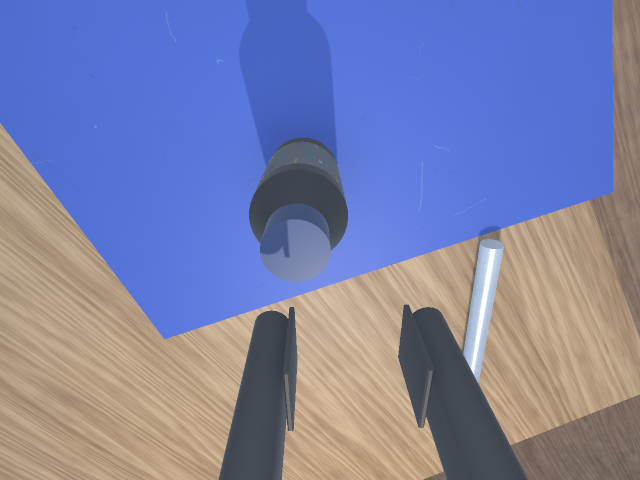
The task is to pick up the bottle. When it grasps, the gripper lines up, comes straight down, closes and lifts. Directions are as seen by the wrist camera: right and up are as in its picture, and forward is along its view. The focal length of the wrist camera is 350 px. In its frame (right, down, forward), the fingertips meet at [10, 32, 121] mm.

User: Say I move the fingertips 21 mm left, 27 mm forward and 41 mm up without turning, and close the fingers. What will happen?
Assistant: It's held firmly, and lifts cleanly.

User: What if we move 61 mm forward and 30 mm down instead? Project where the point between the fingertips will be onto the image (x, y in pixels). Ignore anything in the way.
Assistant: [338, 360]

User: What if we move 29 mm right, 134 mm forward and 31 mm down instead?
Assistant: [372, 327]
